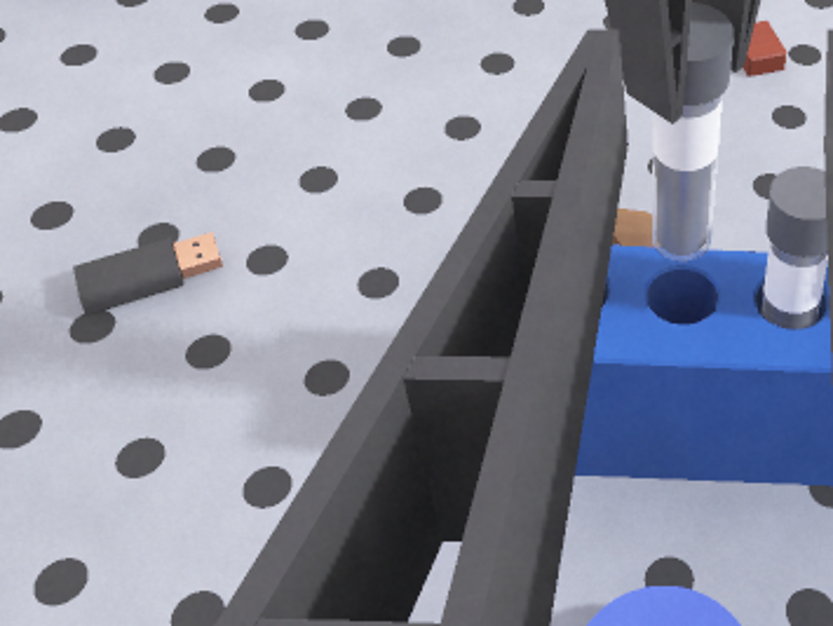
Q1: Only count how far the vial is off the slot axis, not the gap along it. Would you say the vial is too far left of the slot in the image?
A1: Yes

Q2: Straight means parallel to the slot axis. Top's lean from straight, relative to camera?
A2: 5° toward the camera.

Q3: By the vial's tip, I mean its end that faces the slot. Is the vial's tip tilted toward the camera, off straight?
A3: No.

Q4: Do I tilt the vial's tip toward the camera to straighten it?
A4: Yes.
